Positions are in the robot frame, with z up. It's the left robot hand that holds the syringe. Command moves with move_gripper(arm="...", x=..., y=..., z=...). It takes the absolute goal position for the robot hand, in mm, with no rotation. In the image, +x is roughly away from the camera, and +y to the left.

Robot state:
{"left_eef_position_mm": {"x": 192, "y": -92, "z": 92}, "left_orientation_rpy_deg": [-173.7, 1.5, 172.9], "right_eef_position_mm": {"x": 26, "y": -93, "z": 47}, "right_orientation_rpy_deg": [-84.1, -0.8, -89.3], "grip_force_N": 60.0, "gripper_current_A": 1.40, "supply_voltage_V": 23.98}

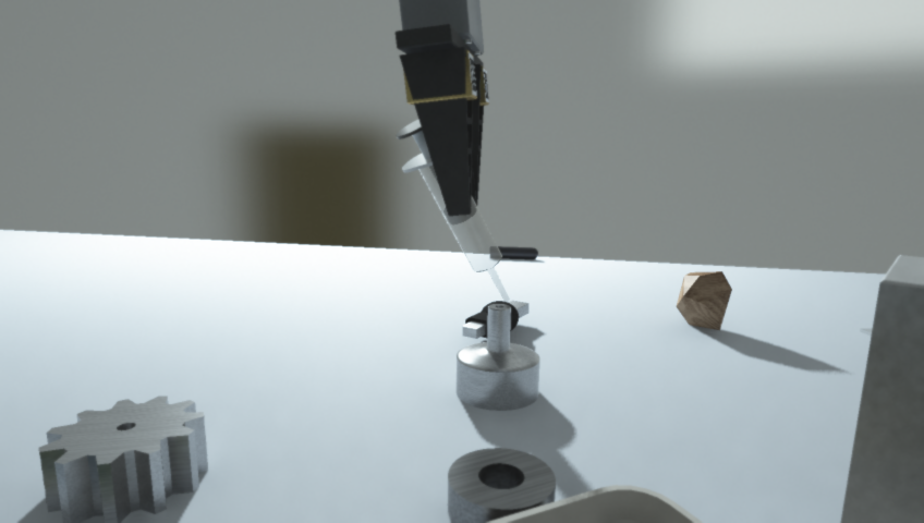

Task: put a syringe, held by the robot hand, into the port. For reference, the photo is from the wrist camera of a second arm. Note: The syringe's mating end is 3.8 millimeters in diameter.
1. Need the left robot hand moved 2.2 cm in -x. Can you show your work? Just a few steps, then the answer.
Now at {"x": 192, "y": -92, "z": 92}
Move by {"x": -22, "y": 0, "z": 0}
x: 192 - 22 = 170
y: -92 + 0 = -92
z: 92 + 0 = 92
So: move_gripper(arm="left", x=170, y=-92, z=92)
